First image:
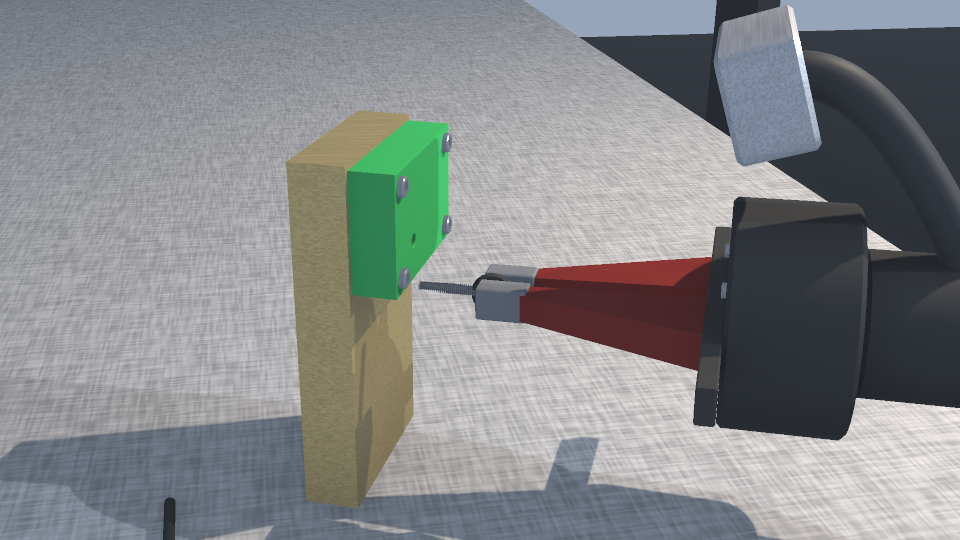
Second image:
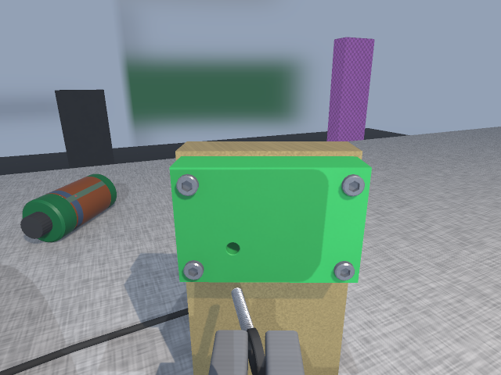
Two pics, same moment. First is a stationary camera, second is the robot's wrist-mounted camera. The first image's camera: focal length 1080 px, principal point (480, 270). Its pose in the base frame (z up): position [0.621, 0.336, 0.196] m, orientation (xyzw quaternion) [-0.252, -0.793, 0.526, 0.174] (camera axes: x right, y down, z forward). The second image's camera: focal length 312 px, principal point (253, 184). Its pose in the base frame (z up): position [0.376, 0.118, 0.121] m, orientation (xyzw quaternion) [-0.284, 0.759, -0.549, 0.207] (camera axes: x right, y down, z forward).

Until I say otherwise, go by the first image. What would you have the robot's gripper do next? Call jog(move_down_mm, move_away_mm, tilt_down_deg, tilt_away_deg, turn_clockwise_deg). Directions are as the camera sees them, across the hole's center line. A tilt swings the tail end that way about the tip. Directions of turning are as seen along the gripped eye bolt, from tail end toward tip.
jog(-14.6, -7.4, 0, -17, 0)
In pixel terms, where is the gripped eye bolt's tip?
(418, 285)
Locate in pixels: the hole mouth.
(413, 240)
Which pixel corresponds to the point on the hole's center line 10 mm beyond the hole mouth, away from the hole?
(442, 243)
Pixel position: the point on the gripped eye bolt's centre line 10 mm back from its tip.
(448, 288)
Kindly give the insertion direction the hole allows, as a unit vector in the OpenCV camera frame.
[-0.97, -0.10, 0.22]
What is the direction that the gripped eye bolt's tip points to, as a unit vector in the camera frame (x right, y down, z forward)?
[-0.99, -0.11, -0.08]
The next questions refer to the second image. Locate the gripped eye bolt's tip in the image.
(236, 291)
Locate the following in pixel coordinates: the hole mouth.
(232, 248)
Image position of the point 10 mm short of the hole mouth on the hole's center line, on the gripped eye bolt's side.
(230, 265)
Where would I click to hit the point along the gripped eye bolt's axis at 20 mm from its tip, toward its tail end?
(250, 339)
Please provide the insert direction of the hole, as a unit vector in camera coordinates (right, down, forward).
[0.01, -0.31, 0.95]
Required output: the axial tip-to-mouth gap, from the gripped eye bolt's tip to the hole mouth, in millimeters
1.3
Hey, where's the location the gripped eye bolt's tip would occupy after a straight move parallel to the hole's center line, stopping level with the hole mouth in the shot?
(236, 289)
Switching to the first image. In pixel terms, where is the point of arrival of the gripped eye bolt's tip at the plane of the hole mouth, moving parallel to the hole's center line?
(415, 284)
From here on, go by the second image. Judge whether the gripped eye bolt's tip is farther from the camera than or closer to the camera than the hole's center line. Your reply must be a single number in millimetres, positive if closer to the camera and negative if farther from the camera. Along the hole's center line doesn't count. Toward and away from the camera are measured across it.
-16.1
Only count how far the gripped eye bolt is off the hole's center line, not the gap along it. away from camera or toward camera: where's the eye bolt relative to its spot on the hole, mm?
away from camera, 16.1 mm
